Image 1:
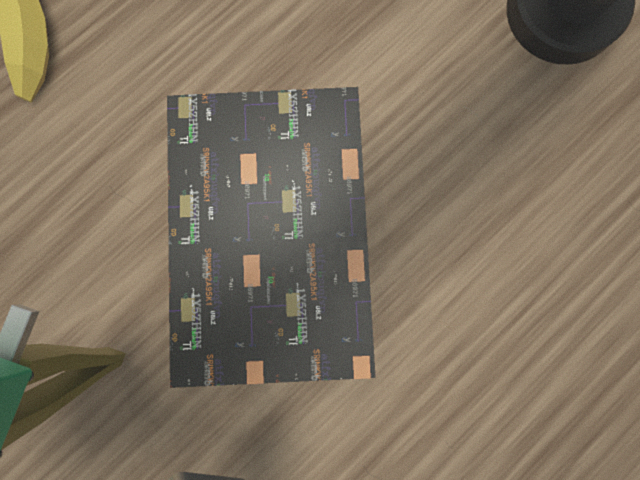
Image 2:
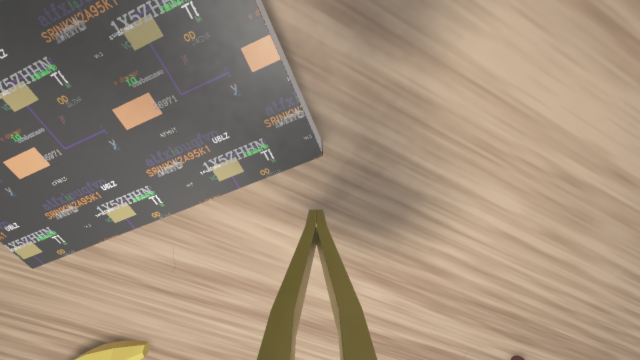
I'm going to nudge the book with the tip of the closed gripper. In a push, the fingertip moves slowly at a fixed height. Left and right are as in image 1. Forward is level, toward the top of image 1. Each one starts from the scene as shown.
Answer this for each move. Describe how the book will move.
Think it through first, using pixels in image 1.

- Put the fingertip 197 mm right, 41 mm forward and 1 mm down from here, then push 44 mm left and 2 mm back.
Center of mass: (269, 233)
Path: (394, 297) to (333, 300)
Looking along the push, its line passes 50 mm left of the center of mass.
Pushing on the left turns it clockwise.
Answer: It slides, and turns clockwise by about 10° (seen from above).

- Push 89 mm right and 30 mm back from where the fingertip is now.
Center of mass: (269, 233)
Path: (114, 356) to (240, 401)
Looking along the push, its line passes 117 mm right of the center of mass.
Pushing on the right turns it counterclockwise.
Answer: It slides, and turns counterclockwise by about 20° (seen from above).

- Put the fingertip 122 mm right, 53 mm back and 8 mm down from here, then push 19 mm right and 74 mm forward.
Center of mass: (269, 233)
Path: (289, 430) to (316, 323)
Looking along the push, its line passes 49 mm right of the center of mass.
Pushing on the right turns it counterclockwise.
Answer: It slides, and turns counterclockwise by about 10° (seen from above).

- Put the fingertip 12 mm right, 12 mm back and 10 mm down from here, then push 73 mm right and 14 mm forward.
Center of mass: (269, 233)
Path: (136, 371) to (238, 351)
Looking along the push, its line passes 79 mm right of the center of mass.
Pushing on the right turns it counterclockwise.
Answer: It slides, and turns counterclockwise by about 20° (seen from above).

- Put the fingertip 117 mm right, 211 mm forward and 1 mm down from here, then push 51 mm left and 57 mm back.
Center of mass: (269, 233)
Path: (284, 69) to (214, 144)
Looking along the push, its line passes 75 mm right of the center of mass.
Pushing on the right turns it counterclockwise.
Answer: It slides, and turns counterclockwise by about 20° (seen from above).

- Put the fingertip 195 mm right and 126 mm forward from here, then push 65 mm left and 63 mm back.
Center of mass: (269, 233)
Path: (390, 180) to (301, 266)
Looking along the push, its line passes 33 mm left of the center of mass.
Pushing on the left turns it clockwise.
Answer: It slides, and turns clockwise by about 20° (seen from above).

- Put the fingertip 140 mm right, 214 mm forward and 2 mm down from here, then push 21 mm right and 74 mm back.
Center of mass: (269, 233)
Path: (315, 66) to (343, 161)
Looking along the push, its line passes 67 mm left of the center of mass.
Pushing on the left turns it clockwise.
Answer: It slides, and turns clockwise by about 20° (seen from above).

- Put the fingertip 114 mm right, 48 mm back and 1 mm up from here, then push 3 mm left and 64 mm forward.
Center of mass: (269, 233)
Path: (277, 428) to (273, 333)
Looking along the push, its line passes 1 mm right of the center of mass.
That leaves almost no lever to turn it.
Answer: It slides along with almost no turn.
